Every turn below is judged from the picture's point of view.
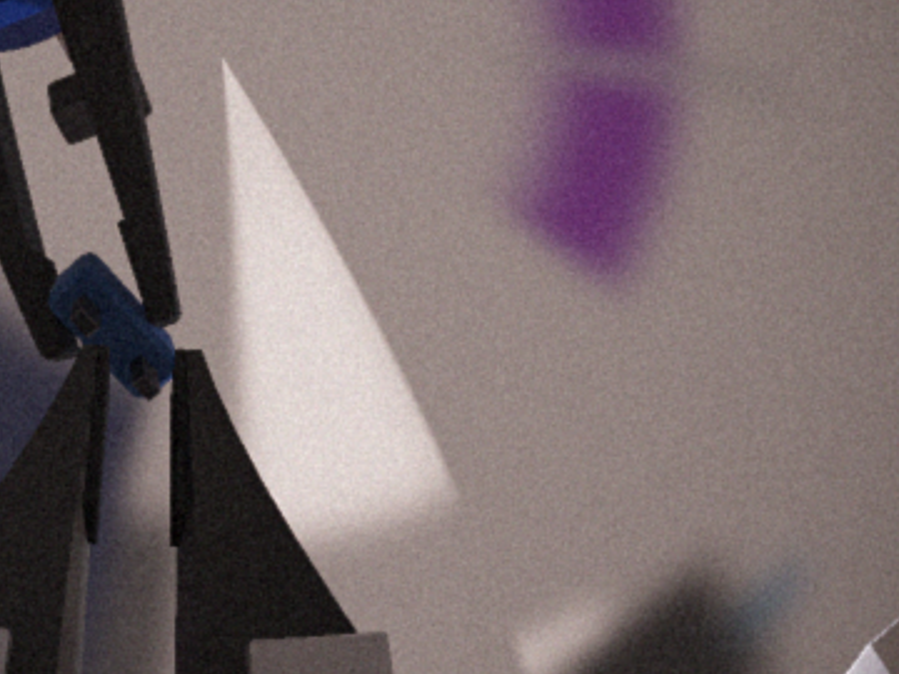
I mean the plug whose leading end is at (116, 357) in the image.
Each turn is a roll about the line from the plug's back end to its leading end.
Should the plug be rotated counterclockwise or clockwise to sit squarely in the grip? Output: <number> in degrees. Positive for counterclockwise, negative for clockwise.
-21
